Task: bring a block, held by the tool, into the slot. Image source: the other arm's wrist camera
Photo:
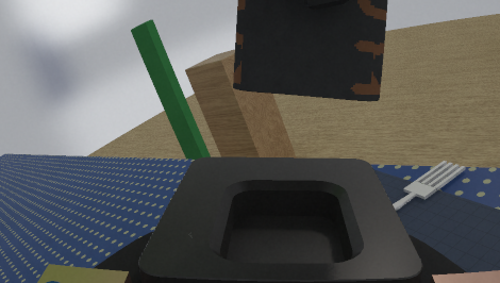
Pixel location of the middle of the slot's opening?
(286, 214)

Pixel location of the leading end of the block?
(309, 86)

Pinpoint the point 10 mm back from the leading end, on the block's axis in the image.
(313, 35)

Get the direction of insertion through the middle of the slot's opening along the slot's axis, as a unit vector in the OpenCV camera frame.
[-0.01, 0.94, 0.34]

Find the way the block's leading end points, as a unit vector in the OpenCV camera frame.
[-0.06, 0.96, 0.26]

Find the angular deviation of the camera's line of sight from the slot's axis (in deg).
63°

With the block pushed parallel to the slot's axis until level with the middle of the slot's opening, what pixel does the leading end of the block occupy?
(305, 215)

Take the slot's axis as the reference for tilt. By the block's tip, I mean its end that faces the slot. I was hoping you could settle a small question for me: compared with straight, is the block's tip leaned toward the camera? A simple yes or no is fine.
Yes

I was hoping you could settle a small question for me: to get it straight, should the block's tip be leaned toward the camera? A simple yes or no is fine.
No

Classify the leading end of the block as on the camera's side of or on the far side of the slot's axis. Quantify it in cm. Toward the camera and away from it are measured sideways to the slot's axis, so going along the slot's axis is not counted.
camera's side, 0.02 cm

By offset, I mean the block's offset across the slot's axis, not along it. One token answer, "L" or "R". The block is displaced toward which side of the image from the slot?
R

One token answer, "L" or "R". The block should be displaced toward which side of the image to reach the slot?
L

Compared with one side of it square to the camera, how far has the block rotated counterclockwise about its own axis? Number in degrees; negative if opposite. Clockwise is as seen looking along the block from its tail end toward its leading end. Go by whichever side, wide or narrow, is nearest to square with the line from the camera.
-3

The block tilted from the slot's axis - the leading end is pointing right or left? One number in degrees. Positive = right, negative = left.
-3

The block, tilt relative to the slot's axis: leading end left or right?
left

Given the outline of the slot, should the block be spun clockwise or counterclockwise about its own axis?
counterclockwise

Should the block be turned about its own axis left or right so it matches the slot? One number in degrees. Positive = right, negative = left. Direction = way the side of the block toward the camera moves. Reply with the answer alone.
7
